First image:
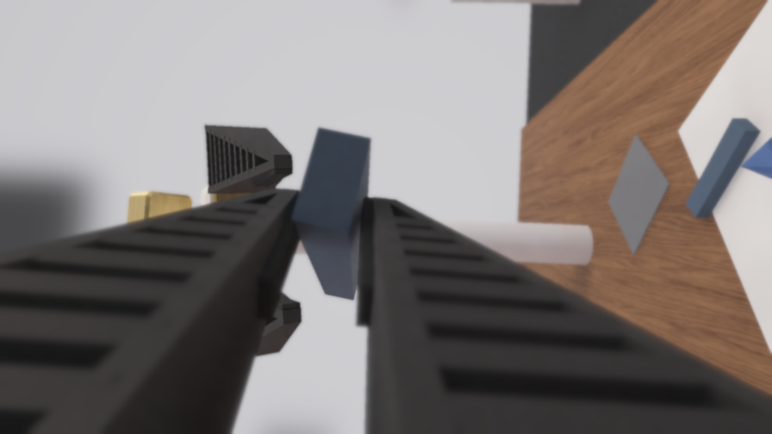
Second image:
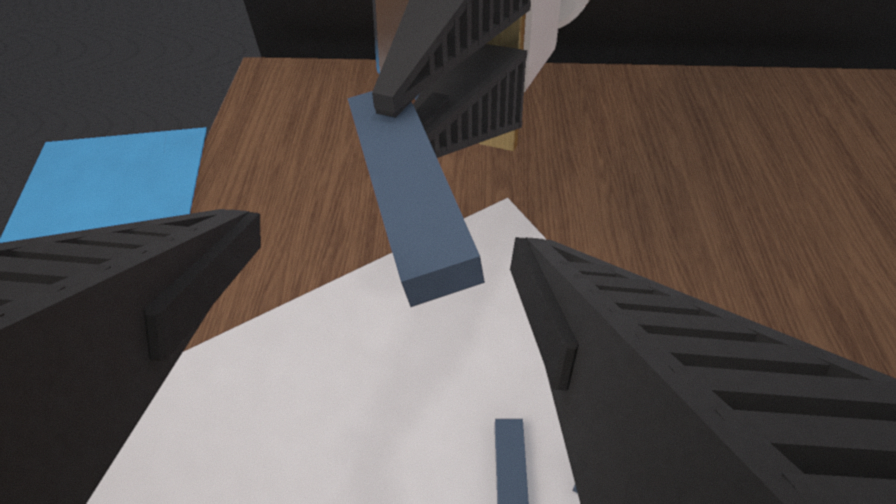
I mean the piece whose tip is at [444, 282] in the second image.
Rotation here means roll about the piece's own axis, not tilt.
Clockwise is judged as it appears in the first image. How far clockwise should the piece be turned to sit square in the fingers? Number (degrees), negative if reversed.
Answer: -8
